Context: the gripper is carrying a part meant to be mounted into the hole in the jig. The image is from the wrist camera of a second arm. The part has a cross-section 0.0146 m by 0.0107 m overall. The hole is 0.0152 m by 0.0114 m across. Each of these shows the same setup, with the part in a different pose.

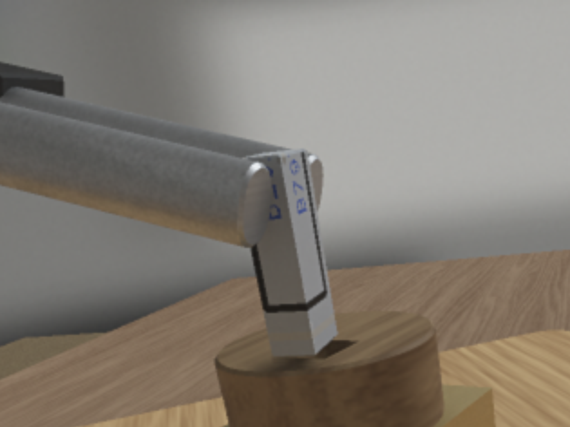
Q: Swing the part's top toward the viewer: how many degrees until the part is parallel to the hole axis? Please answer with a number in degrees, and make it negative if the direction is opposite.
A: -2
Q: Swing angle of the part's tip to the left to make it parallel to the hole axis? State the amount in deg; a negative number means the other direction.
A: 0
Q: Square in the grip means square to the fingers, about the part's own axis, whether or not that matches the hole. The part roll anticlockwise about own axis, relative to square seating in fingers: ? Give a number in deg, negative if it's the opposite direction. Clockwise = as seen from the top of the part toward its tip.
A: 0
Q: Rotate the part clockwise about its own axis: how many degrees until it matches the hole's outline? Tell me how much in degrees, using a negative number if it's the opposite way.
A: 16
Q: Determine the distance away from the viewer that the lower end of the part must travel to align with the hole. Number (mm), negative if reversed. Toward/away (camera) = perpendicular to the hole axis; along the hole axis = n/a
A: 7.7
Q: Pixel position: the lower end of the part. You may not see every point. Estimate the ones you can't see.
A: (306, 346)
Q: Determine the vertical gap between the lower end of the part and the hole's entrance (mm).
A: 3.2 mm

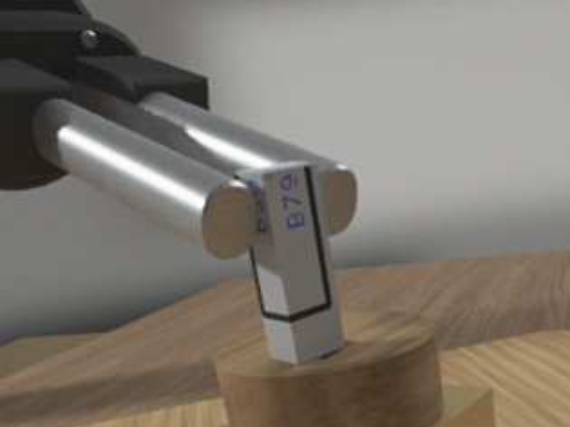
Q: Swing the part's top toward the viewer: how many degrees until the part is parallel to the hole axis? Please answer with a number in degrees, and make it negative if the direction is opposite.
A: -3
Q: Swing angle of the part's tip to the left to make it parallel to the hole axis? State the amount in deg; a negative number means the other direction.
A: 0
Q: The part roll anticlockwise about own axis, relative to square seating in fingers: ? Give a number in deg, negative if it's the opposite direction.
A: 0
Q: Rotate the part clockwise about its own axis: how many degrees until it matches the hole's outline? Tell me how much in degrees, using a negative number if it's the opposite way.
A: -14
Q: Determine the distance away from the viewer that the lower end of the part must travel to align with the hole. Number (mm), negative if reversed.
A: 4.5
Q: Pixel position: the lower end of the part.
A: (308, 353)
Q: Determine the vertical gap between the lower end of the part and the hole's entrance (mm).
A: 0.6 mm

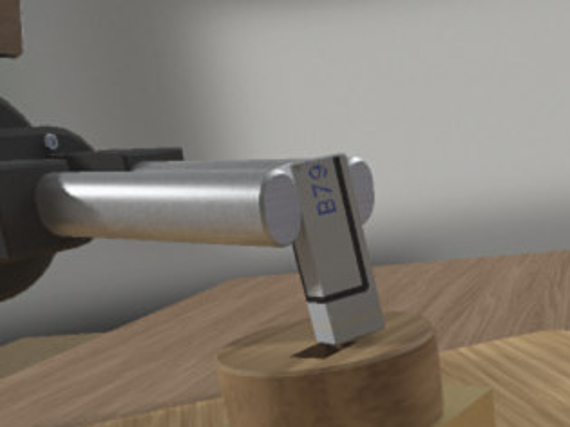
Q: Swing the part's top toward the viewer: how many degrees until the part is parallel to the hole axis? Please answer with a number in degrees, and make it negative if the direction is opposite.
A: 4
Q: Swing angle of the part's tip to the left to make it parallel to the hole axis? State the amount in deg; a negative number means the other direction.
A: 5
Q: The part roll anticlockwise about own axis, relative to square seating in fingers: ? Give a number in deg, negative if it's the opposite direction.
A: -26
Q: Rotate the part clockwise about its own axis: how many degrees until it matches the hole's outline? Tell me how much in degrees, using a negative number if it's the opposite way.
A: -26
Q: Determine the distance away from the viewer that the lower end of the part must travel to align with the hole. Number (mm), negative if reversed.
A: -4.9
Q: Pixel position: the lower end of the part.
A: (351, 336)
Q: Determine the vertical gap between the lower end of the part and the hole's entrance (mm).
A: 0.9 mm

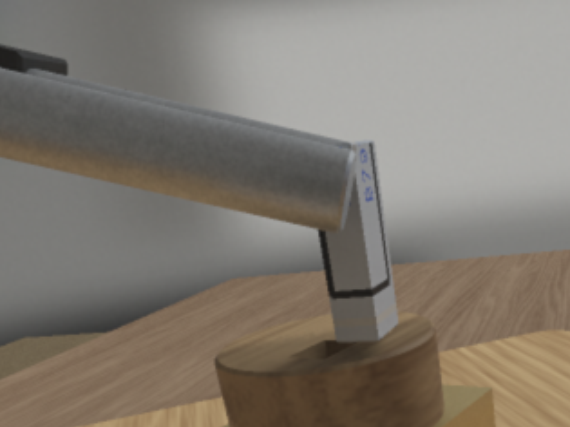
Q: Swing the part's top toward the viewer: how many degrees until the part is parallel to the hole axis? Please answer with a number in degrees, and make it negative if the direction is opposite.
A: 0
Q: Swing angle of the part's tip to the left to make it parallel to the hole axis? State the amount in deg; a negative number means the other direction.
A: 0
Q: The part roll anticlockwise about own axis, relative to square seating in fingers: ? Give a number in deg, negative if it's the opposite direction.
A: -15
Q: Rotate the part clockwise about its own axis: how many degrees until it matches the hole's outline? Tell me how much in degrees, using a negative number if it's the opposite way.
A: 14
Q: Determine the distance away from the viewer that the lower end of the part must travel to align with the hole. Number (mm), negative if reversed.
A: 5.3
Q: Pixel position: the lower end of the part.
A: (368, 334)
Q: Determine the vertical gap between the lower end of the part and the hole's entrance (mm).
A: 3.3 mm

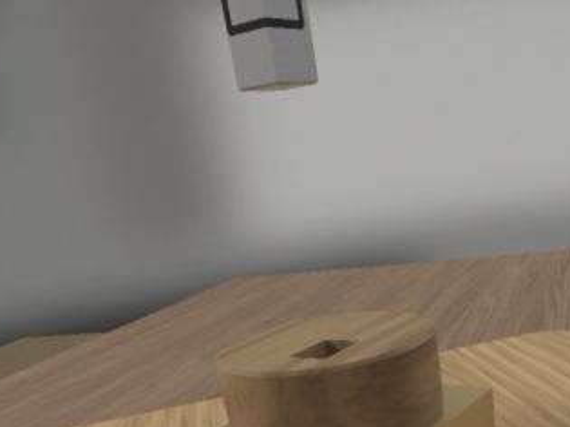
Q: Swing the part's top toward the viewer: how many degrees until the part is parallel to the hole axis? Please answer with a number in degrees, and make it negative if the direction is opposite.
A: 0
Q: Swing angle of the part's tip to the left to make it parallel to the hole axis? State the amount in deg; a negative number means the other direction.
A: 0
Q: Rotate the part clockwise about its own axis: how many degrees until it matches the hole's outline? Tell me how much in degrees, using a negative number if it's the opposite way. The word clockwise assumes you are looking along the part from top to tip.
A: 0
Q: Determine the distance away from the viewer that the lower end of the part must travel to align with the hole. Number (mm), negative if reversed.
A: 0.0
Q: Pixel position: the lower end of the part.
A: (279, 87)
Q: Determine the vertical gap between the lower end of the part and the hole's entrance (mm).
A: 59.0 mm
